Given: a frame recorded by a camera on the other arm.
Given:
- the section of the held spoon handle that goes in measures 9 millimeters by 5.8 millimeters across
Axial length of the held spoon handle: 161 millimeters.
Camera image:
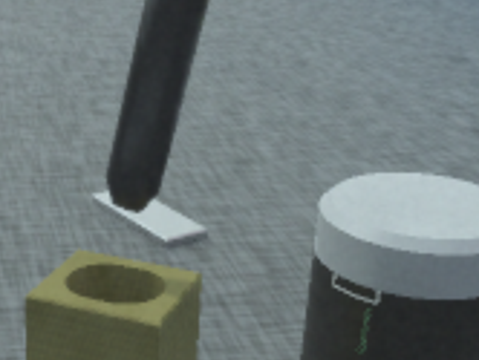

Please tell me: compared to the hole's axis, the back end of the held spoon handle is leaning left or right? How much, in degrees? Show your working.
Bottom at (127, 205)
20 mm back along its center line: (155, 88)
If it were straight, that would be at (129, 82)
The difference has a component of 25.8 px right
At about 6.65 px/mm, that's 25.8 / 6.65 = 3.9 mm
Its back end leans asin(3.9 / 20) = 11° that way, so its bottom points left
Final answer: Right, 11 degrees

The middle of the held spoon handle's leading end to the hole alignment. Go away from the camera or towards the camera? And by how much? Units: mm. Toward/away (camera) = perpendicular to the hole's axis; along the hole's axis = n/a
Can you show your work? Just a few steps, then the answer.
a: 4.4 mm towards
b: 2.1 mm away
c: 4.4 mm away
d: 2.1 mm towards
Bottom at (127, 205), hole at (115, 283)
Gap along the axis ≈ 11.9 mm
Pushed straight in, it lands at (126, 271)
Its miss has a component of 11.8 px away from the camera
Scale that way ≈ 2.66 px/mm
Offset = 11.8 / 2.66 = 4.4 mm
Final answer: a
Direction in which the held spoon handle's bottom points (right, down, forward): [-0.19, 0.82, 0.54]
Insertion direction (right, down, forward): [0.00, 0.88, 0.47]
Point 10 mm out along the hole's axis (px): (116, 226)
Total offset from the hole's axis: 4.8 mm
